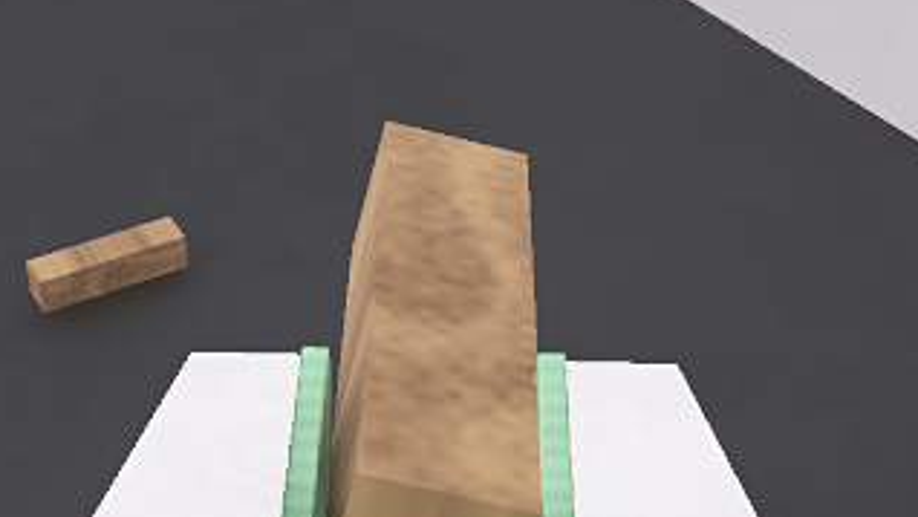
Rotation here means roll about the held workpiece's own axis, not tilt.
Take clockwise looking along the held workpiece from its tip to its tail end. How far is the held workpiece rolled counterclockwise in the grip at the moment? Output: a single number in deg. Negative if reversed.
13

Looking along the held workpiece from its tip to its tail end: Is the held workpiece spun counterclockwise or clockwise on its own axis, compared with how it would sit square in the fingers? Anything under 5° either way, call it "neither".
Counterclockwise

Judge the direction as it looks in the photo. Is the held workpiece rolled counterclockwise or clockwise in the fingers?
Clockwise
